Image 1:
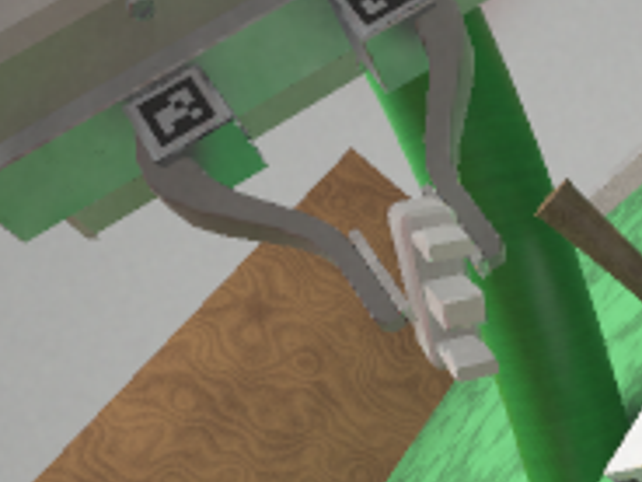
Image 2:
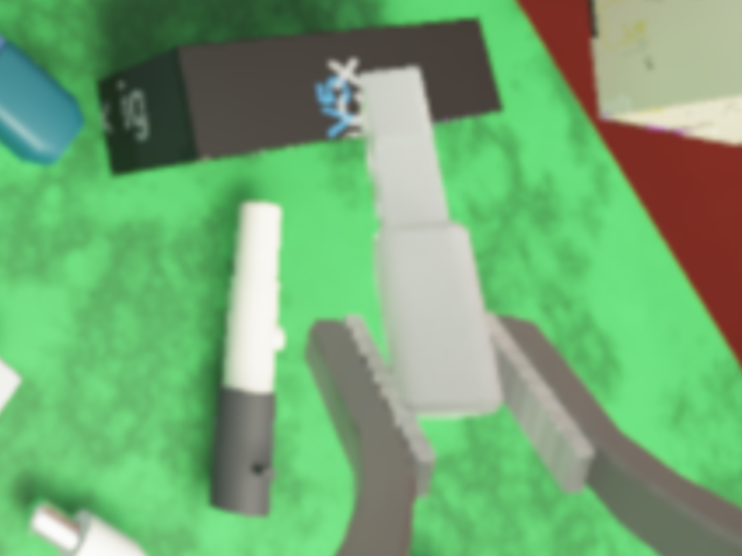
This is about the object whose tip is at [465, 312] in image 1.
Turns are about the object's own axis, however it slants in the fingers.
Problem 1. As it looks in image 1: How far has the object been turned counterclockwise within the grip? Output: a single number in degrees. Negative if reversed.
-21
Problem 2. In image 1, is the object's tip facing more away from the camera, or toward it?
Toward
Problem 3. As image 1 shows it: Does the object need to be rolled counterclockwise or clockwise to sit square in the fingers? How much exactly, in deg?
Counterclockwise, 21°
